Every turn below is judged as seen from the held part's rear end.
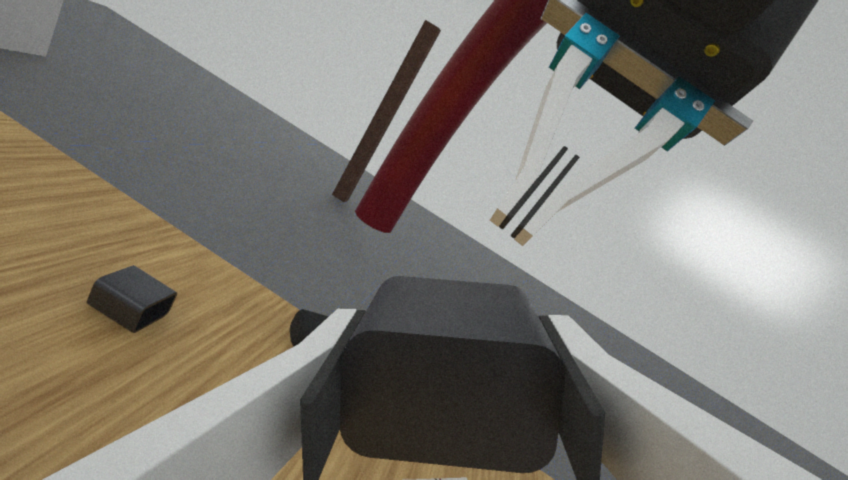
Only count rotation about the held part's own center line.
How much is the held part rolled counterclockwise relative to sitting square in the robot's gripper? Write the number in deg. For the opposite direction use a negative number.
-3
